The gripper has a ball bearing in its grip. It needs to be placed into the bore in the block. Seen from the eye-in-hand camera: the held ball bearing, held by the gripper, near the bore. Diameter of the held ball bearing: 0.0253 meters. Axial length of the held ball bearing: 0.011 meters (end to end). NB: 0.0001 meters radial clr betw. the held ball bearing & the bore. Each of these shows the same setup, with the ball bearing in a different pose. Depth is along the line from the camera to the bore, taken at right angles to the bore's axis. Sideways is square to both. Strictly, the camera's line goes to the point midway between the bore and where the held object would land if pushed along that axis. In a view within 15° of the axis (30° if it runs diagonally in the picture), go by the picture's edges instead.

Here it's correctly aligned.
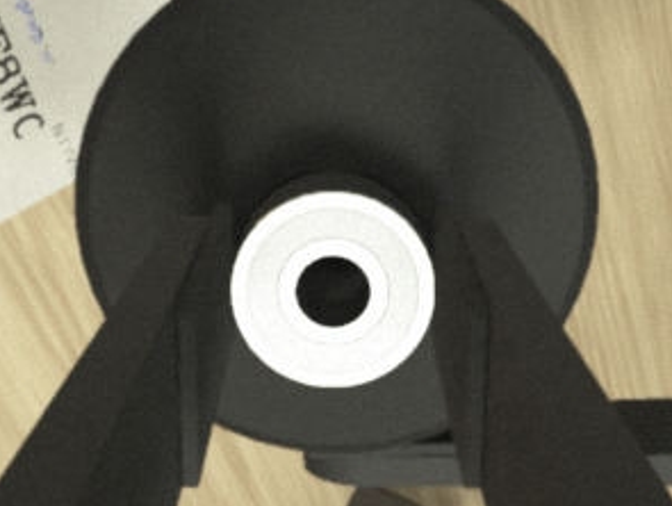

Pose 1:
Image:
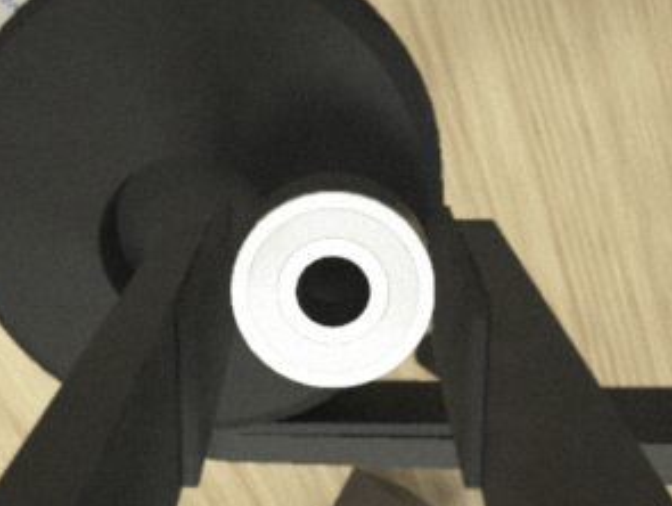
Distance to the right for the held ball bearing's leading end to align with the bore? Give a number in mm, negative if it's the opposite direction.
-18.9

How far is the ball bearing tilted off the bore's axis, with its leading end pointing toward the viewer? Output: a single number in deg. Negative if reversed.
-2

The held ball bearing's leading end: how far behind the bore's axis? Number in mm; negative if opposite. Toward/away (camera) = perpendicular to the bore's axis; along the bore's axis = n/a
-9.3

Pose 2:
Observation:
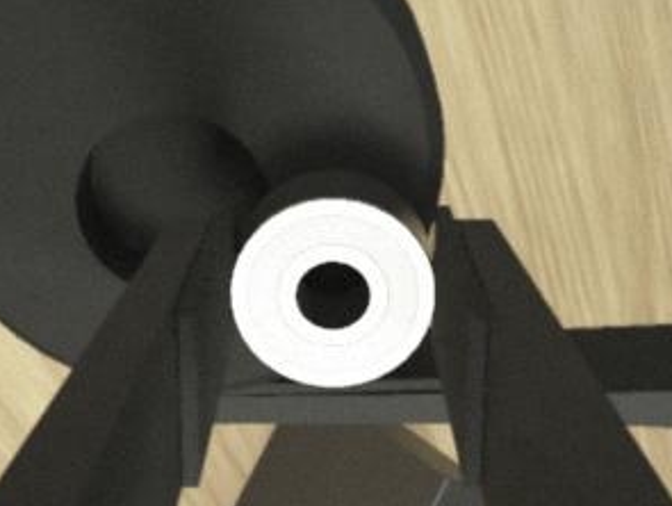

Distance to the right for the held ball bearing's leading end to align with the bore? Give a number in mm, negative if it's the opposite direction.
-21.8

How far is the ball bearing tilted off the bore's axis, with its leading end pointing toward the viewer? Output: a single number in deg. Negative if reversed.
0

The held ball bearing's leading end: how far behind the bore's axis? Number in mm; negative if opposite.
2.9

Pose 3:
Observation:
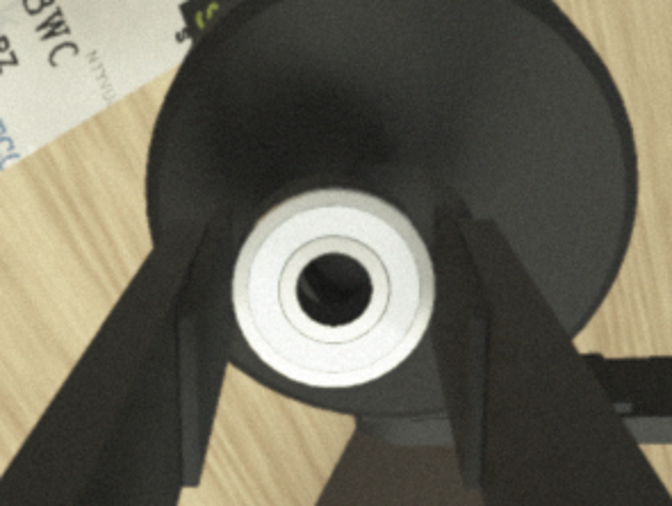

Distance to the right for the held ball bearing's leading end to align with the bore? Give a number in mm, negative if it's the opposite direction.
7.9

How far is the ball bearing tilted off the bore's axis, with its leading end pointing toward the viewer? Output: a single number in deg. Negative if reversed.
-9

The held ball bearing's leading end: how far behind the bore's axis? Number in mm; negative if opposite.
-3.1
